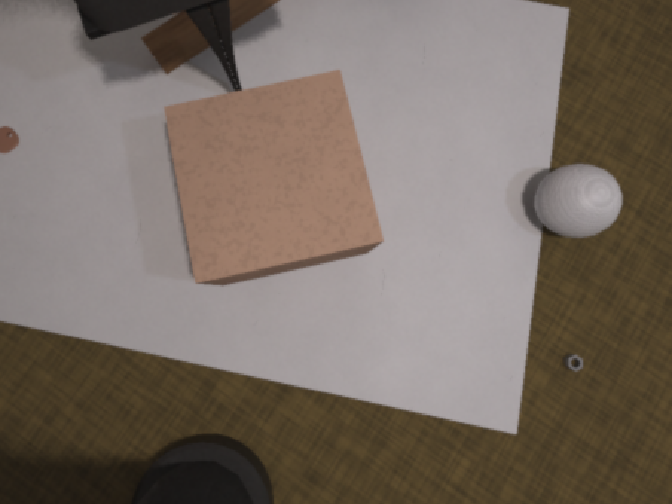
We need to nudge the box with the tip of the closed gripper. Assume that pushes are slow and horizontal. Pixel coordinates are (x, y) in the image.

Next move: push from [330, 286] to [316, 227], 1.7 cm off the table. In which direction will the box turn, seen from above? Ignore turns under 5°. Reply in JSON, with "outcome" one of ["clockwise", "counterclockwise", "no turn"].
{"outcome": "counterclockwise"}

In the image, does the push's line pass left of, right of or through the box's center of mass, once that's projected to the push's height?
Right of it

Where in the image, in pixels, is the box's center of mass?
[276, 187]
